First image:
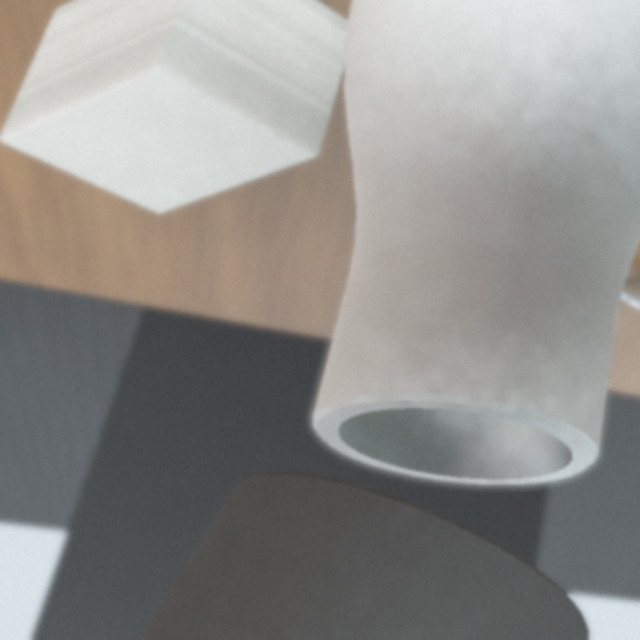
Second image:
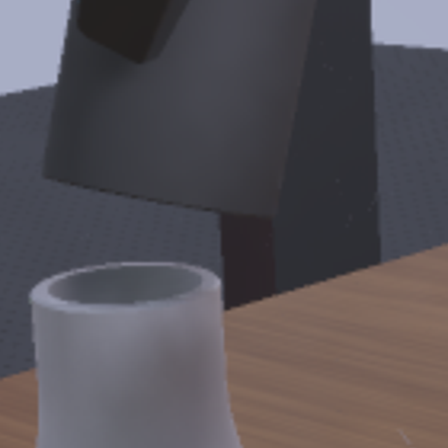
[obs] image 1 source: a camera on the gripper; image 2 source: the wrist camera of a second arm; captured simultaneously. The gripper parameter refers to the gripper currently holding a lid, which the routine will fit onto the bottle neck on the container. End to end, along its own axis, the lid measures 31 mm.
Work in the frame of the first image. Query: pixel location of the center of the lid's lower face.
[414, 568]
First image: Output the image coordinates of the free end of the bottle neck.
[457, 446]
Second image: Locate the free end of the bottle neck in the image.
[125, 284]
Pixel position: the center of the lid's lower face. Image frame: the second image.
[157, 197]
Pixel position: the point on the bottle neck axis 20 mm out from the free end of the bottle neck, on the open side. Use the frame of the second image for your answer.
[111, 98]
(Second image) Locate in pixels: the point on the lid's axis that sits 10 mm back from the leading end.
[175, 102]
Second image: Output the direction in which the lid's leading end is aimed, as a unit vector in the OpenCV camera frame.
[-0.18, 0.98, 0.12]
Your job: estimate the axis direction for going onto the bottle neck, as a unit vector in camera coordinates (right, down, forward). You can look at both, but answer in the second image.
[0.07, 0.96, 0.28]
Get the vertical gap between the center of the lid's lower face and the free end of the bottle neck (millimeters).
9.6
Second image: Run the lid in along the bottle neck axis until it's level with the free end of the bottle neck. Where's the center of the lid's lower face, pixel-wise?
[163, 286]
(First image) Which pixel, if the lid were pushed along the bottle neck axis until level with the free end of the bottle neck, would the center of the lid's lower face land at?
[443, 426]
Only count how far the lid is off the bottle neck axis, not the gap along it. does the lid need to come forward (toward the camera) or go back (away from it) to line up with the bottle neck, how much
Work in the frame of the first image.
back, 4.4 mm
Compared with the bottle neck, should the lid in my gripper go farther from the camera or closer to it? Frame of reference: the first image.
It should go farther from the camera.
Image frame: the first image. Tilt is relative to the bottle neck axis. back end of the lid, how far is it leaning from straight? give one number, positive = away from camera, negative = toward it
-5°
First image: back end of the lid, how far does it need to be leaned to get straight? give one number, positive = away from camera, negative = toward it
+5°
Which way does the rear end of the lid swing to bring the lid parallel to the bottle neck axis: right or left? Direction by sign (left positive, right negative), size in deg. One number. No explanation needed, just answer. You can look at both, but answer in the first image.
-16
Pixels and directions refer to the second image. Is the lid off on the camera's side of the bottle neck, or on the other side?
the camera's side
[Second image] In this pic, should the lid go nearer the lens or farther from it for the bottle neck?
Farther
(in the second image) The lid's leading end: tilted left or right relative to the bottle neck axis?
left
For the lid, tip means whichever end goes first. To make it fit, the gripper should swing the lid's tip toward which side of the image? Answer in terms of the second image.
Right
